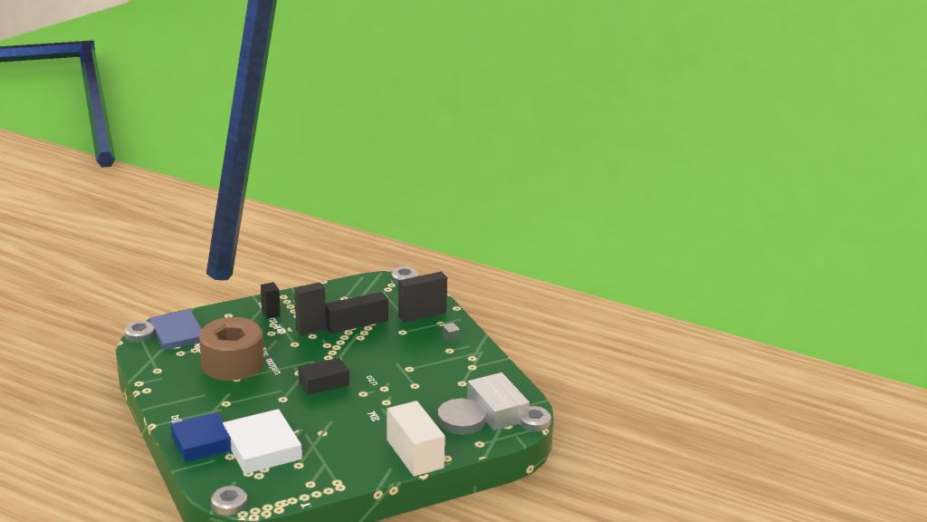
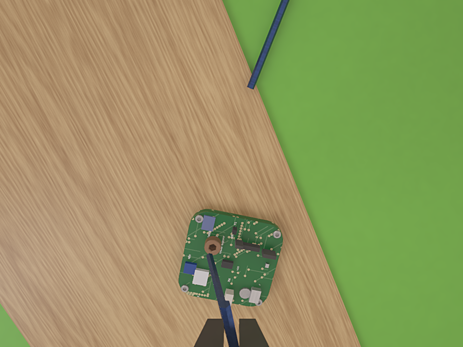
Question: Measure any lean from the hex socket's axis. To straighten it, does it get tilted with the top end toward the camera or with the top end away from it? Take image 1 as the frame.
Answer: Top toward
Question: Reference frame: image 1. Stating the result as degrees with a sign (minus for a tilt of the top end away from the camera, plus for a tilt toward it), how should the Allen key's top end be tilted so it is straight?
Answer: +2°
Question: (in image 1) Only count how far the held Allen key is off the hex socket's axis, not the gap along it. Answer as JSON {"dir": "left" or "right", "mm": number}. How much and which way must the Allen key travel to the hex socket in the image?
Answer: {"dir": "right", "mm": 1.3}
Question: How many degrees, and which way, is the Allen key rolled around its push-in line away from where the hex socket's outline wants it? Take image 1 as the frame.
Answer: 23° counterclockwise.
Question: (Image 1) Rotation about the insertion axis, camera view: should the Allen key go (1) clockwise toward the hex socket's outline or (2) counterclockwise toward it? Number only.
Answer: 1
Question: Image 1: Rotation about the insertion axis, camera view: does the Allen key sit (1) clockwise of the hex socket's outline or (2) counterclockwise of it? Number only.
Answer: 2
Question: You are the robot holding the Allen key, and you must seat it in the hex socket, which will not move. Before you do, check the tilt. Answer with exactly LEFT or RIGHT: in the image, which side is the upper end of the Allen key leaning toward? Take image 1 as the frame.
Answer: RIGHT
